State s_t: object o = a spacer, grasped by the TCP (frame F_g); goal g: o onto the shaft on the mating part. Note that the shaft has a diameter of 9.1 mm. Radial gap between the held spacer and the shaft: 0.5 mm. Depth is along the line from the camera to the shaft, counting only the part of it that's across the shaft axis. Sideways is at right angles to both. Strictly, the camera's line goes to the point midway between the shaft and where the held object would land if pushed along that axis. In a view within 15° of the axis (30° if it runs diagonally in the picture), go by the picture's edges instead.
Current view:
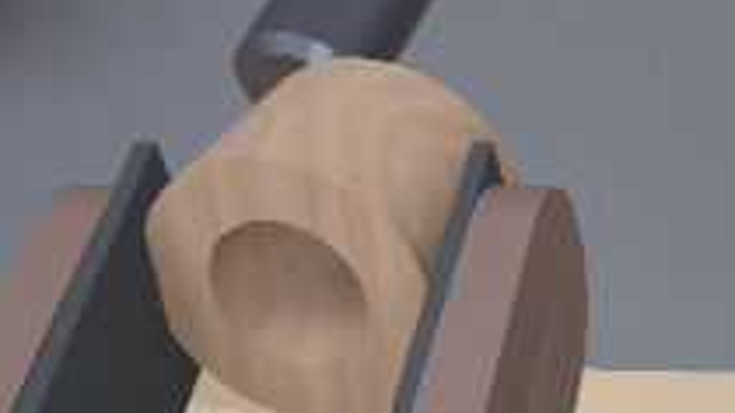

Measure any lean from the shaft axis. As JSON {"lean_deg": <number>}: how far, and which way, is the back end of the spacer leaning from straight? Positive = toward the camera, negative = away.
{"lean_deg": 11}
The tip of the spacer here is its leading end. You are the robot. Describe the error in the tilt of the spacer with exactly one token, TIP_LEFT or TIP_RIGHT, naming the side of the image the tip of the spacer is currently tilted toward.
TIP_RIGHT
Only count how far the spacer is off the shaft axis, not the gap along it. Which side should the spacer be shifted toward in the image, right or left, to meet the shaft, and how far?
Left, 8.0 mm
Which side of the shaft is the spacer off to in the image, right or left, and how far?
Right, 8.0 mm
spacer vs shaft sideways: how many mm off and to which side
8.0 mm, right
